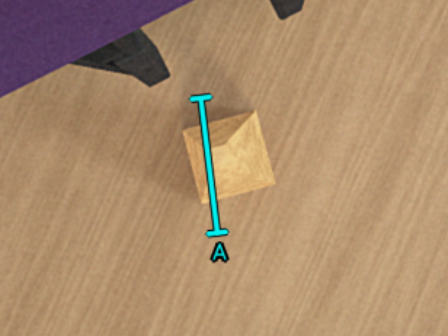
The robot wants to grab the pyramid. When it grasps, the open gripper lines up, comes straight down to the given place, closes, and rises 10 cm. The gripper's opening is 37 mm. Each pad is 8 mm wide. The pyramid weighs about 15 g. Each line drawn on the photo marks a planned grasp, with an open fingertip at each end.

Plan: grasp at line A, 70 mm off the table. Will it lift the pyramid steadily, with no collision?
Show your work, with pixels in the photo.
Open fingertips: (200, 98) and (217, 232)
Way in: clear.
Between the pads: nothing. They close 4 mm short of it.
Answer: No.
